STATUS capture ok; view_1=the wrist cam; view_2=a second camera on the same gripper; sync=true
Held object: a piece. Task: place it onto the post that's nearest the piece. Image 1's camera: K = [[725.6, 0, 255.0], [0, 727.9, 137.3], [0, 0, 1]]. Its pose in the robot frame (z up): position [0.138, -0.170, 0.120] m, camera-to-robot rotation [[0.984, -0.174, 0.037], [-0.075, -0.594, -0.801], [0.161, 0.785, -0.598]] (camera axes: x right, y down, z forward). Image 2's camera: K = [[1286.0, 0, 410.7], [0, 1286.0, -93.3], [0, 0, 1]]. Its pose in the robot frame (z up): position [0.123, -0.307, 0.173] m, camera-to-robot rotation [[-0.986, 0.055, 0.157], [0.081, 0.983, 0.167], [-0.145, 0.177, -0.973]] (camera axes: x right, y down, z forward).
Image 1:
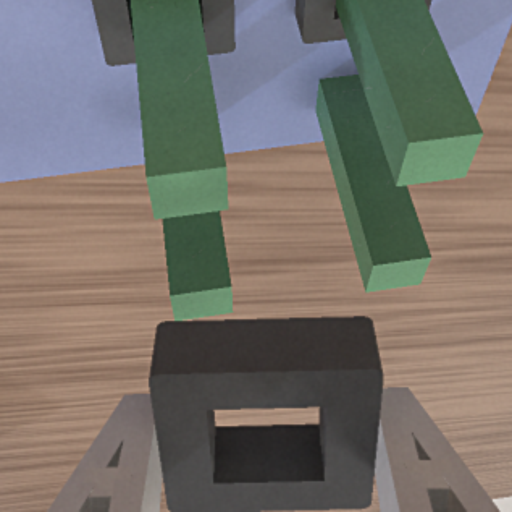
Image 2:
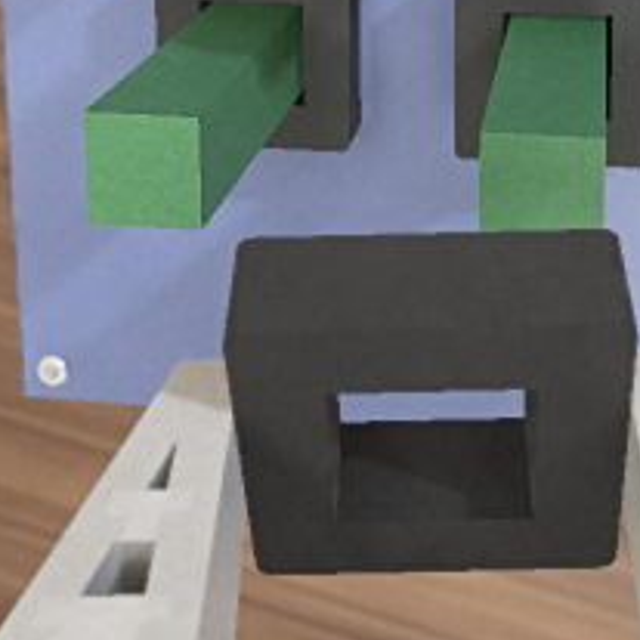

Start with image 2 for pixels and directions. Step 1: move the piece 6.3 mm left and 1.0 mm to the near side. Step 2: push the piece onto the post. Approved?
Not yet. That move goes the wrong way. Swing the piece's tail end 11° left and 20° to the near side, pivoting on its leading end. Move the piece 6.3 mm right and 1.0 mm to the near side. Then guide it straight on.
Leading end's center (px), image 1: (266, 390)
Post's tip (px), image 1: (189, 194)
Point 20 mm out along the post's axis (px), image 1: (205, 320)
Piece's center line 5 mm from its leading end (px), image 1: (267, 424)
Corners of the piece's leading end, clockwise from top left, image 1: (155, 319), (373, 313), (362, 451), (173, 456)
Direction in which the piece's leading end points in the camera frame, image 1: [-0.01, -0.52, 0.85]
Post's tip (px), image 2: (541, 194)
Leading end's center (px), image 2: (430, 358)
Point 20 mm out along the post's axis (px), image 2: (529, 296)
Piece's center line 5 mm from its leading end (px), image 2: (432, 419)
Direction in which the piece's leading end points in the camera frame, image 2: [-0.01, -0.52, 0.85]
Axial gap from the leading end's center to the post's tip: 30.2 mm
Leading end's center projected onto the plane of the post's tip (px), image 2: (472, 190)
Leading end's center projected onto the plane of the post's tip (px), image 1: (231, 188)
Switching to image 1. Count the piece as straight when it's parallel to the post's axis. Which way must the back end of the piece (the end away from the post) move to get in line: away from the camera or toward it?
Away from the camera
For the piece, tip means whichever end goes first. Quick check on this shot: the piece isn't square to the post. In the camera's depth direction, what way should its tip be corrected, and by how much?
Toward the camera, 22°
